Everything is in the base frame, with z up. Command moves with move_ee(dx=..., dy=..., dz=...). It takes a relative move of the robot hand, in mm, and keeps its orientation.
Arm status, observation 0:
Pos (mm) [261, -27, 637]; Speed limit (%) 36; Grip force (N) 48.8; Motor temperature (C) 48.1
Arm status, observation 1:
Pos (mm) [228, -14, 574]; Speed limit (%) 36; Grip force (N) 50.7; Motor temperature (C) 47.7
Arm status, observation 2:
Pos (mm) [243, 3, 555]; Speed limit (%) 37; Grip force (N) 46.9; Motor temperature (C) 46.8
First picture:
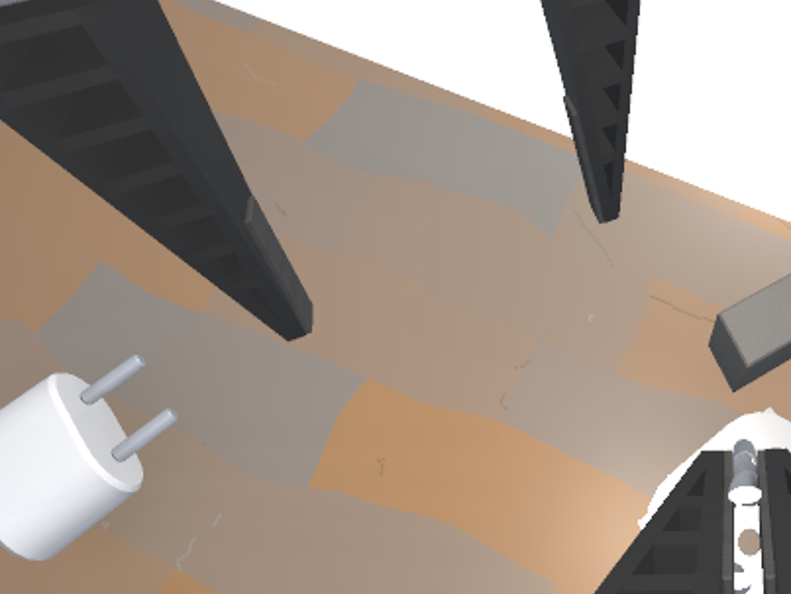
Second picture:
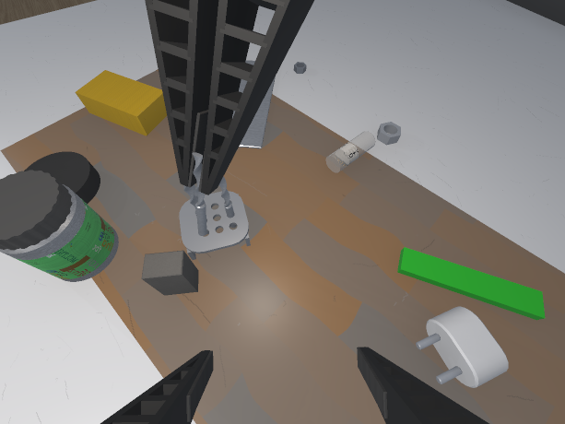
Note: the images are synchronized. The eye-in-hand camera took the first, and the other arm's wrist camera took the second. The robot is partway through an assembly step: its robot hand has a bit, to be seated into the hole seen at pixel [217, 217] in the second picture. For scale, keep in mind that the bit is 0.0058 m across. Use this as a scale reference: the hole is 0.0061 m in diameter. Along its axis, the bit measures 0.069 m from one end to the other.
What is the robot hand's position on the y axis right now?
3 mm
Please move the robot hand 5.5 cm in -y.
move_ee(dx=0, dy=-55, dz=0)
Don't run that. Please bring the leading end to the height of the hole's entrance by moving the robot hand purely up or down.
move_ee(dx=0, dy=0, dz=-13)
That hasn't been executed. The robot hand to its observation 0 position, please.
move_ee(dx=18, dy=-30, dz=82)
